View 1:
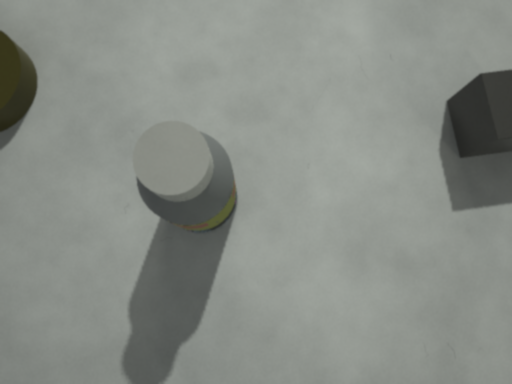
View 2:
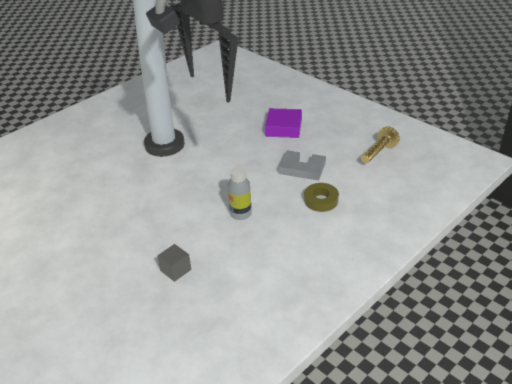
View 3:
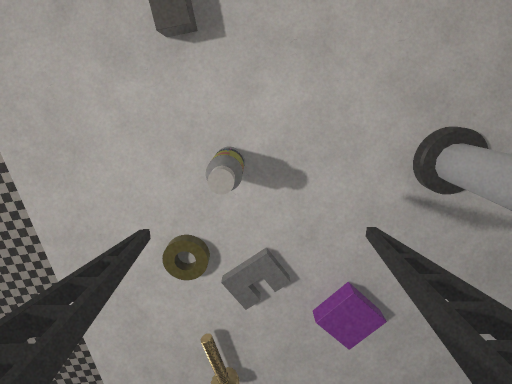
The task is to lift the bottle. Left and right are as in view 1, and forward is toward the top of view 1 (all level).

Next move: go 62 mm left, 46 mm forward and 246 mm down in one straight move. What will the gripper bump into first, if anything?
Nothing
